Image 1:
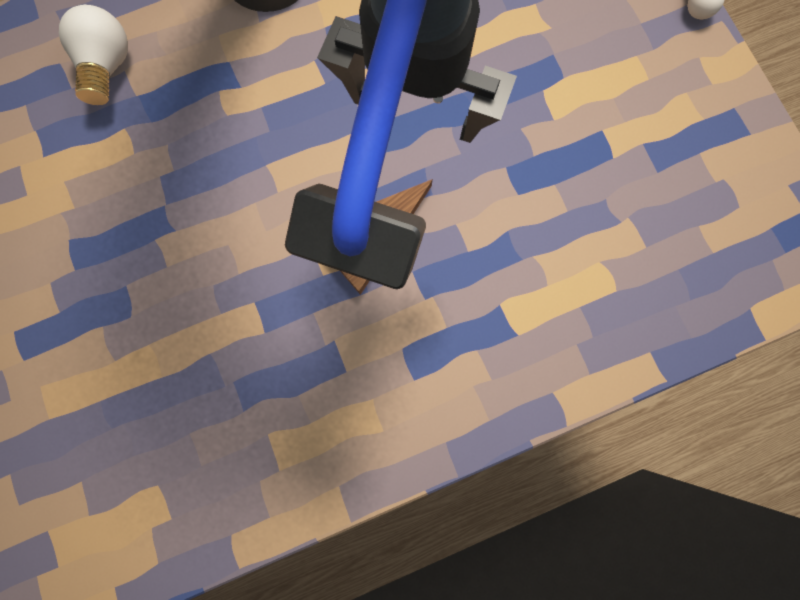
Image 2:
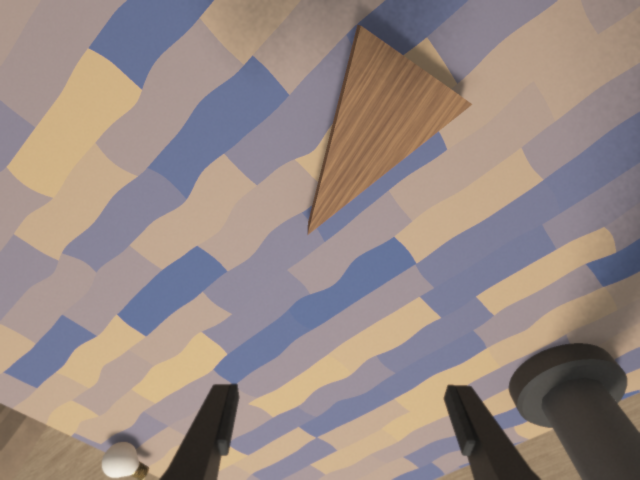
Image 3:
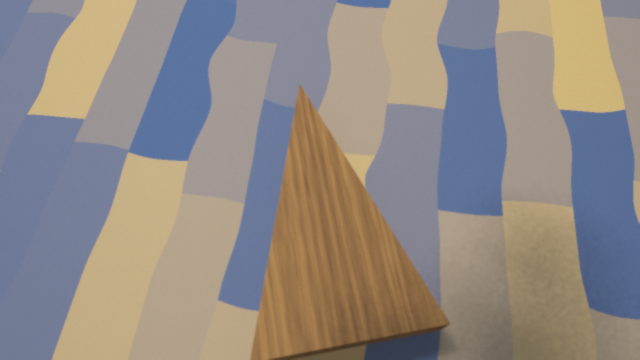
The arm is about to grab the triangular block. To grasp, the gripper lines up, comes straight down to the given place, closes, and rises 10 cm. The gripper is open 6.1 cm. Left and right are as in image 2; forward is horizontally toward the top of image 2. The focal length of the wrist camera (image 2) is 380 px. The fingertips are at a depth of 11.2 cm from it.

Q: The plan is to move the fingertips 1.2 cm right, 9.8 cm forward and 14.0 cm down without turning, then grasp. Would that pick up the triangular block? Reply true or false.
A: false

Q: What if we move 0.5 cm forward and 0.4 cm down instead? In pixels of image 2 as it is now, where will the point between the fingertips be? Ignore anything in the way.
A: (341, 369)

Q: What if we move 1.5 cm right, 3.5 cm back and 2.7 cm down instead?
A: (373, 389)

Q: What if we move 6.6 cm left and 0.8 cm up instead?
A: (107, 416)

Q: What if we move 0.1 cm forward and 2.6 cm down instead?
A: (337, 323)
